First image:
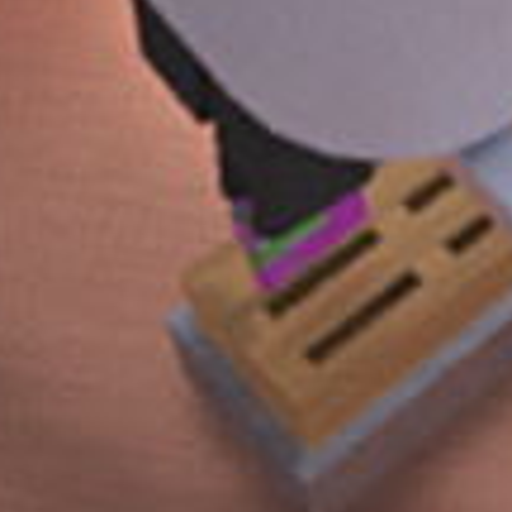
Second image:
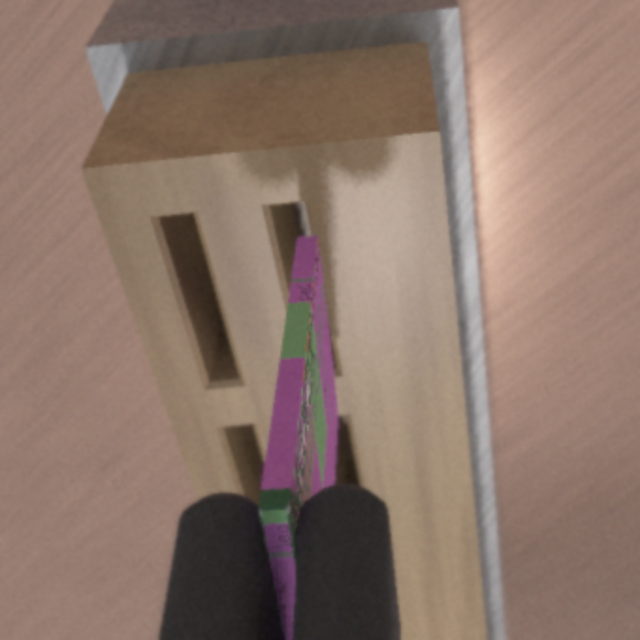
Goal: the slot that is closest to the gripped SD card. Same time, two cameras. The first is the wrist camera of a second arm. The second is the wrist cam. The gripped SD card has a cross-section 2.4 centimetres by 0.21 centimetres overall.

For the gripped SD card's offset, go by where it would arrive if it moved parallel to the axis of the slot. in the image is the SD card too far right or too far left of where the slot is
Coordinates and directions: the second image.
too far right

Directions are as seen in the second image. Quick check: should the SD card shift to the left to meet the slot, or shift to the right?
It should shift to the left.

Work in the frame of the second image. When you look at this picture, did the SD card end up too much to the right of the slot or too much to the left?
right

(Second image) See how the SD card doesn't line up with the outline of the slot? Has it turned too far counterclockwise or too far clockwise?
clockwise

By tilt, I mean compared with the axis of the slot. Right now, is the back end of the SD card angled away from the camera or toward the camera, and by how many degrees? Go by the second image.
Toward the camera, 5 degrees
